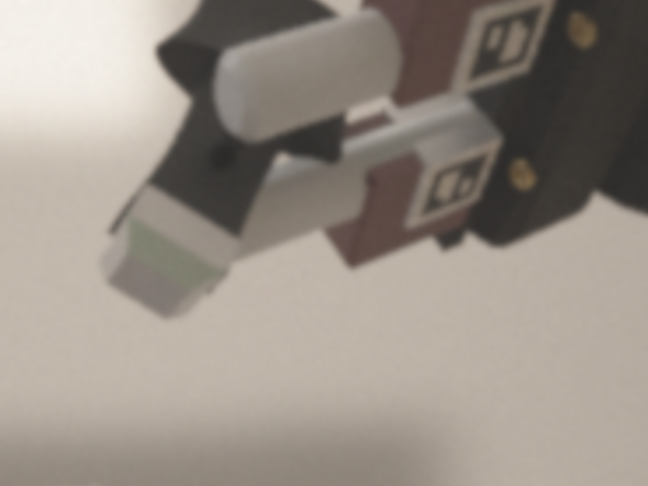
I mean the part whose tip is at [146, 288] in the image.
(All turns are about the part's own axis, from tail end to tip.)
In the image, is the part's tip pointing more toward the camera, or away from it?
toward

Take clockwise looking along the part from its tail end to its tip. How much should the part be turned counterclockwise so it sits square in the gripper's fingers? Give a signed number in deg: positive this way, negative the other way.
-19

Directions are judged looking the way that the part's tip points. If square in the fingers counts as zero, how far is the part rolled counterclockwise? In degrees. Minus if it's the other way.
+19

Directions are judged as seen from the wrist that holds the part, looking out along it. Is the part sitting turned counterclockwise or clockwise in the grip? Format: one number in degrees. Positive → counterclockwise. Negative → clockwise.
+19

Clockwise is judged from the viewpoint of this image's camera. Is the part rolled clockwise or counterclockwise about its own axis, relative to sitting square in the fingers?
clockwise
